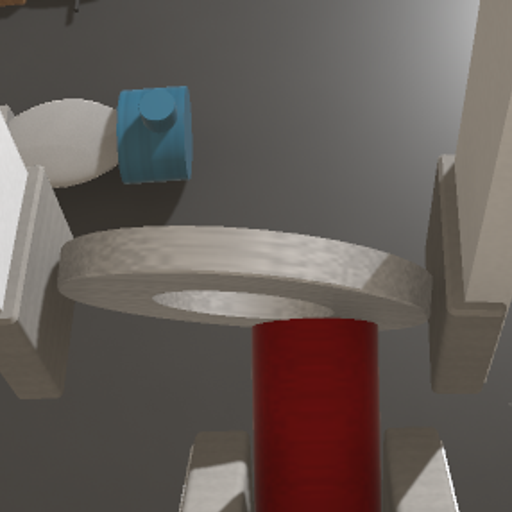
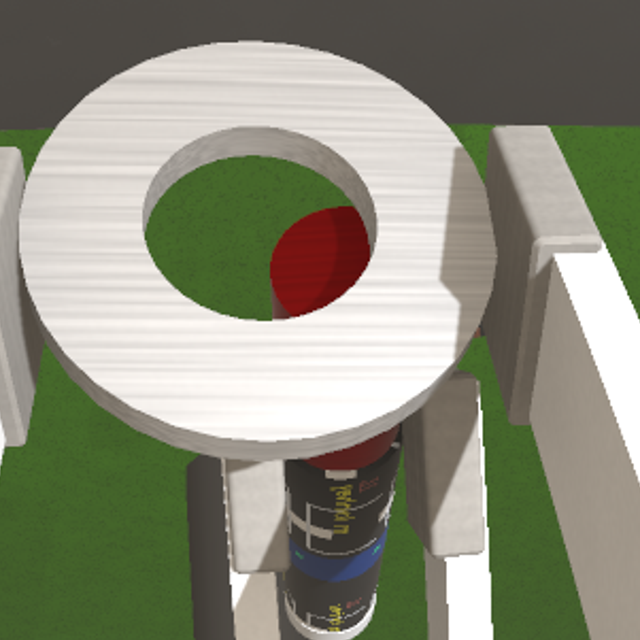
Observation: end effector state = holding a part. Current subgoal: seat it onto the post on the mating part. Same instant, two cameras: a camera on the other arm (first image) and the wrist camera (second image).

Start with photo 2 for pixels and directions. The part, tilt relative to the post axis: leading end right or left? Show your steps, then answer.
Leading end at [257, 245]
10 mm back along its center line: [263, 187]
If it were straight, that would be at [252, 185]
The difference has a component of 10.9 px right
At about 10.71 px/mm, that's 10.9 / 10.71 = 1.0 mm
Its tail end leans asin(1.0 / 10) = 6° that way, so its leading end points left
Answer: Left
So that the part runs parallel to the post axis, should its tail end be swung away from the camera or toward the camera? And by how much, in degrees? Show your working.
If it were straight, the part would be seen about 34° from end-on
It's seen about 33° from end-on
Its tail end leans 34 - 33 = 1° toward the camera, so its leading end points away from the camera
Answer: Away, 1°
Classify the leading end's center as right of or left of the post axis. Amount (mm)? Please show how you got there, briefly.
Leading end at [257, 245], post at [346, 268]
Gap along the axis ≈ 3.1 mm
Pushed straight on, it lands at [258, 262]
Its miss has a component of 87.8 px left
Scale that way ≈ 9.75 px/mm
Offset = 87.8 / 9.75 = 9.0 mm
Answer: Left, 9.0 mm
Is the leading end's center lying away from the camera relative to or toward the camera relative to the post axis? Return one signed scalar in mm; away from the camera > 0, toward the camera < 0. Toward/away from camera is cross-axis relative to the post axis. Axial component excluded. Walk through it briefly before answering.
Photo 2: leading end at [257, 245], post at [346, 268]
Photo 1: leading end at [243, 306], post at [314, 327]
Let g be the gap along the axis, d the offset away from photo 2's camera, and s the offset to the right in photo 2
s ≈ -9.0 mm
In photo 2 it looks 1.9 mm out along the axis: 0.54 g + 0.84 d + 0.06 s = 1.9
In photo 1 it looks 2.9 mm out along the axis: 0.99 g - 0.14 d + 0.01 s = 2.9
Solving: g = 3.1 mm, d = 0.9 mm
Answer: 0.9
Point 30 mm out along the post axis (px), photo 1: [311, 100]
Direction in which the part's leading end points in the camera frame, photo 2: [-0.08, 0.52, 0.85]
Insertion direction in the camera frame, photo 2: [0.03, 0.53, 0.85]
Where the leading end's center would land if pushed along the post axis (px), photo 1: [243, 330]
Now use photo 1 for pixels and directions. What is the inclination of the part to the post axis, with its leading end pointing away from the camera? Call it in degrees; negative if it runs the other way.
1
